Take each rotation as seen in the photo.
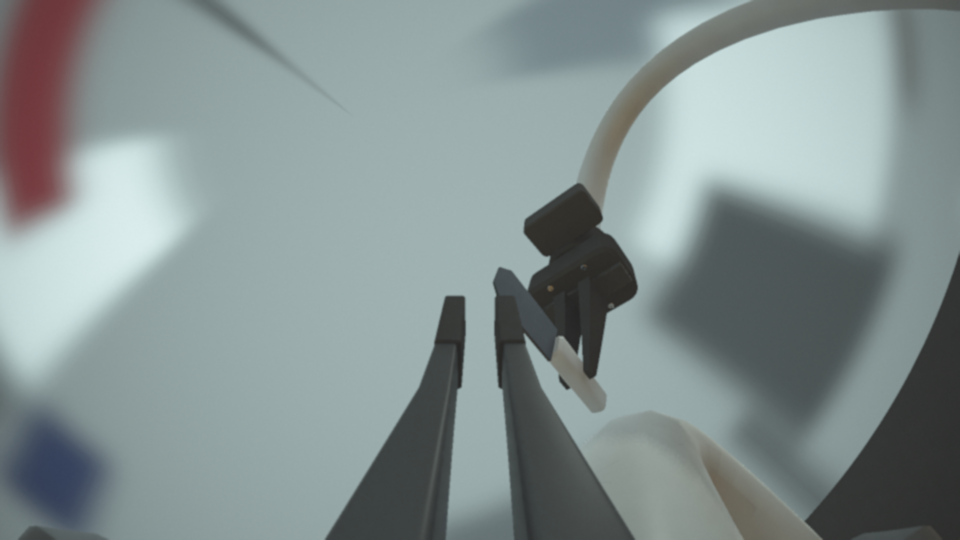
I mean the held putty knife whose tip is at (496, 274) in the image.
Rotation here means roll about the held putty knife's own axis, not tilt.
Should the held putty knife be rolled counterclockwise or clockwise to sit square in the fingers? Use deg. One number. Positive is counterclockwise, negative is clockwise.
10.4
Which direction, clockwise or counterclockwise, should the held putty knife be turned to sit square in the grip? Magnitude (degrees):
counterclockwise, 10.4°
